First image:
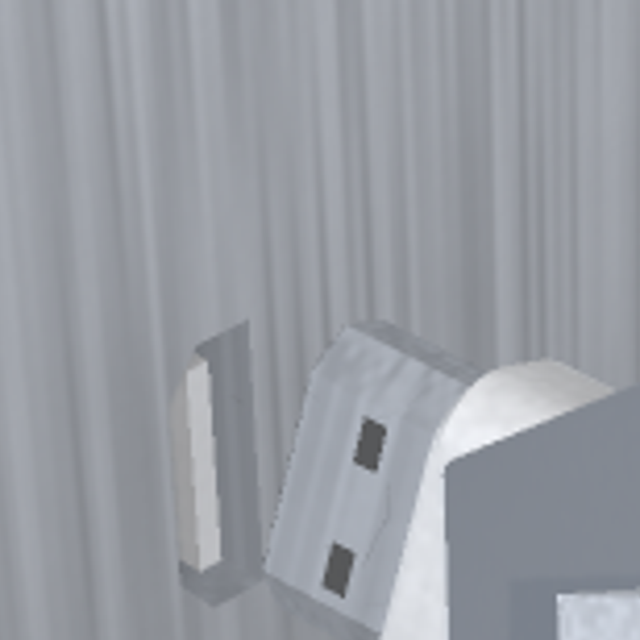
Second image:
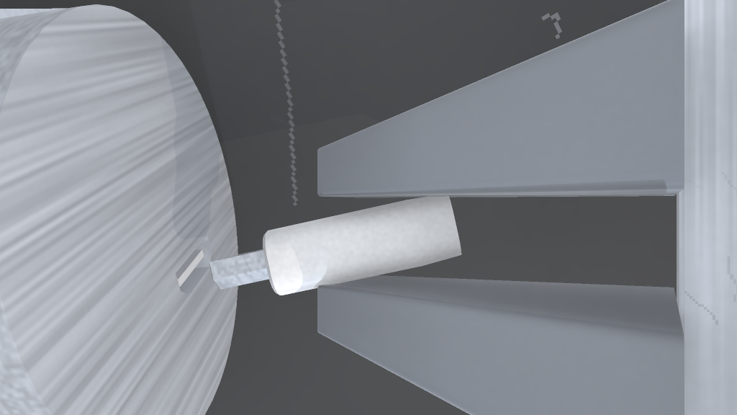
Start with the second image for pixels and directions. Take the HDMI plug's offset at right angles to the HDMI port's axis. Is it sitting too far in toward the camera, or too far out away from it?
Too far in toward the camera
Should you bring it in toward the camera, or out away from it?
Out away from it
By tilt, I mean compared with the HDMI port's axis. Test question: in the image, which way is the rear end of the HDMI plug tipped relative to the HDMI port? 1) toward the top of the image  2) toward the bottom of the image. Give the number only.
1
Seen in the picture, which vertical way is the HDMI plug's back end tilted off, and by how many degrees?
Up, 6.3°
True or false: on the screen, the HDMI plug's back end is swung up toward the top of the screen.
True
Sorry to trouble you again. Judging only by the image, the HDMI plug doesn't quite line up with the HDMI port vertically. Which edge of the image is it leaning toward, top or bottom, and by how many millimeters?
Bottom, 1 mm
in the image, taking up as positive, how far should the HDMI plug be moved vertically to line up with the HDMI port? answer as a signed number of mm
+1 mm
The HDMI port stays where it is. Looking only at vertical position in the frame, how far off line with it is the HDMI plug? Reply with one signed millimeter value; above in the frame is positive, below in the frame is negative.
-1 mm
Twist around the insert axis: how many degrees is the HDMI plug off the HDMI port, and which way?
20.9°, clockwise
